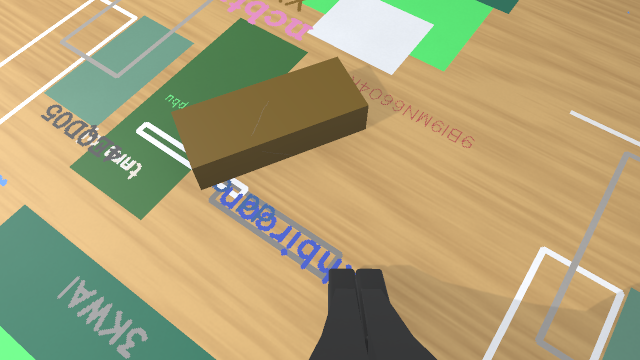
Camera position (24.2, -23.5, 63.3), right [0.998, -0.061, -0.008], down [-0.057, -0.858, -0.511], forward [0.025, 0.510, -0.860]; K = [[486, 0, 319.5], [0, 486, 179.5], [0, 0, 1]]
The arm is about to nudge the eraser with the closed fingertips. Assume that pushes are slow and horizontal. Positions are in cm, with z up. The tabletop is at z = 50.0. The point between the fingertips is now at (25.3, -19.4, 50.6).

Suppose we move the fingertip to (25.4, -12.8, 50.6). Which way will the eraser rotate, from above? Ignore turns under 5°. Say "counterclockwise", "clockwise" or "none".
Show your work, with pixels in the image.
The push goes from (354, 288) to (339, 99).
In the image, it goes mostly up.
The center of mass is at (271, 120).
The push's line passes right of the center of mass.
Pushing up, right of the center of mass, turns it counterclockwise.
Answer: counterclockwise

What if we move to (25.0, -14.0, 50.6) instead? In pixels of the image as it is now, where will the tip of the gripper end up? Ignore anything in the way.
(328, 127)

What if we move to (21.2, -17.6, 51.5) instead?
(199, 221)
